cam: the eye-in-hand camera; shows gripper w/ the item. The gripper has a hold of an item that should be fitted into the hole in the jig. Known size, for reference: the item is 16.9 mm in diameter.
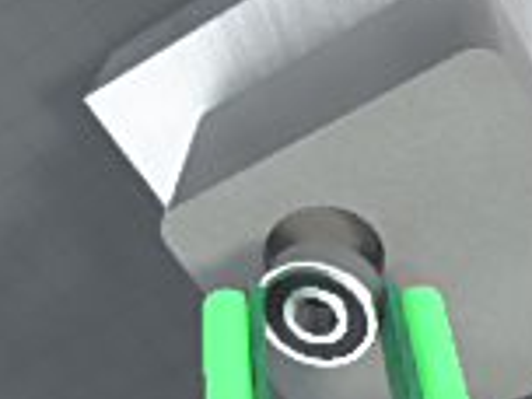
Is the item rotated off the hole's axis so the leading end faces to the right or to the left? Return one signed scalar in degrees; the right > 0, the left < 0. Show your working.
Leading end at [325, 293]
10 mm back along its center line: [306, 337]
If it were straight, that would be at [321, 336]
The difference has a component of 15.2 px to the left
At about 7.76 px/mm, that's 15.2 / 7.76 = 2.0 mm
Its back end leans asin(2.0 / 10) = 12° that way, so its leading end points to the right
So: 12
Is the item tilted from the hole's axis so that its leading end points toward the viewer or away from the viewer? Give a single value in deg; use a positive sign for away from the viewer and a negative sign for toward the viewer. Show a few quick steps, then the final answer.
Leading end at [325, 293]
10 mm back along its center line: [306, 337]
If it were straight, that would be at [321, 336]
The difference has a component of 3.3 px away from the viewer
At about 6.24 px/mm, that's 3.3 / 6.24 = 0.5 mm
Its back end leans asin(0.5 / 10) = 3° that way, so its leading end points toward the viewer
So: -3
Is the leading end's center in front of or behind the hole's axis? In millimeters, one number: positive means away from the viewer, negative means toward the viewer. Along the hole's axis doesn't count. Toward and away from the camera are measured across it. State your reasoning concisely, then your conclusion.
Leading end at [325, 293], hole at [323, 258]
Gap along the axis ≈ 6.5 mm
Pushed straight in, it lands at [327, 268]
Its miss has a component of 9.3 px away from the viewer
Scale that way ≈ 5.98 px/mm
Offset = 9.3 / 5.98 = 1.6 mm
So: 1.6
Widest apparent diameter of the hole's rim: 122 px
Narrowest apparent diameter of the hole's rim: 102 px
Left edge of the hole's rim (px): [263, 253]
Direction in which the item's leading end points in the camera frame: [0.33, -0.55, 0.76]
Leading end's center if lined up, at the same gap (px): [321, 283]
